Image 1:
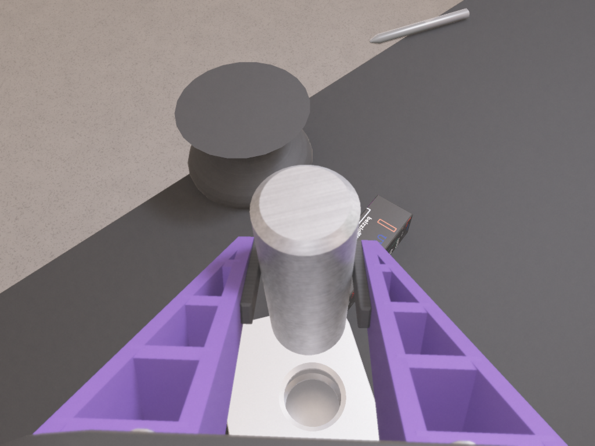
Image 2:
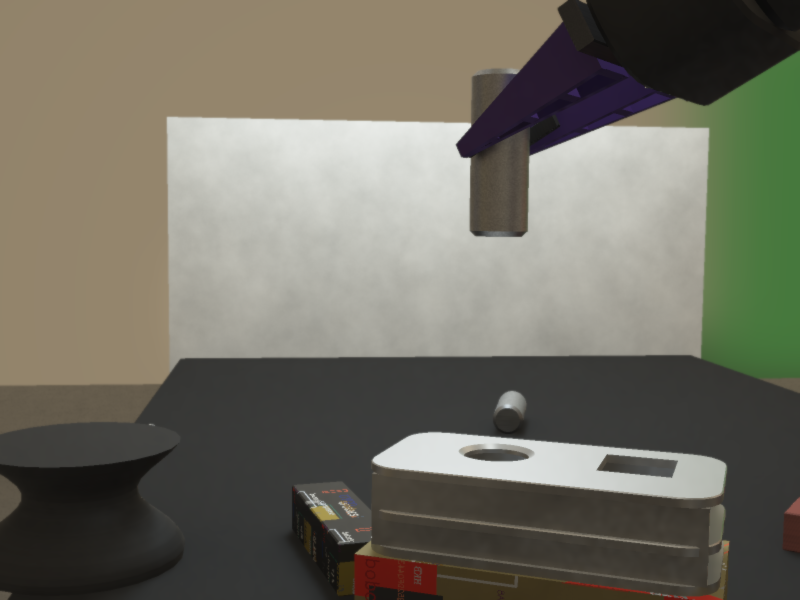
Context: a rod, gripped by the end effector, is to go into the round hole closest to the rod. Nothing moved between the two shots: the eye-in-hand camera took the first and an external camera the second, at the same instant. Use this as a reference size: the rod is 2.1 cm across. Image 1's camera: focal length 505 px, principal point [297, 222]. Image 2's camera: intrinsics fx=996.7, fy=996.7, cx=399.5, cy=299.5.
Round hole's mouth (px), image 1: [312, 395]
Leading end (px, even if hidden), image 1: [308, 321]
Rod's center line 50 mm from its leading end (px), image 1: [305, 225]
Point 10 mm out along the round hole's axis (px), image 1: [312, 389]
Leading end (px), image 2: [498, 236]
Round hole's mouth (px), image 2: [496, 452]
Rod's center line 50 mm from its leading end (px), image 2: [500, 95]
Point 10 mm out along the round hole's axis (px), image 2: [497, 425]
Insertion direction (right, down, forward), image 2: [-0.01, 1.00, 0.09]
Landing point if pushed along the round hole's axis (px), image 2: [494, 452]
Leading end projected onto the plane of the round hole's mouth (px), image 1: [309, 394]
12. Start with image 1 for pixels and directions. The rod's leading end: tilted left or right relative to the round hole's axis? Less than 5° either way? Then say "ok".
ok
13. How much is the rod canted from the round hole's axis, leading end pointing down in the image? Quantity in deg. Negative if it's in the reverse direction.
0
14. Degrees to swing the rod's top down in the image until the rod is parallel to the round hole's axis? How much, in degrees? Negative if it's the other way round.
0
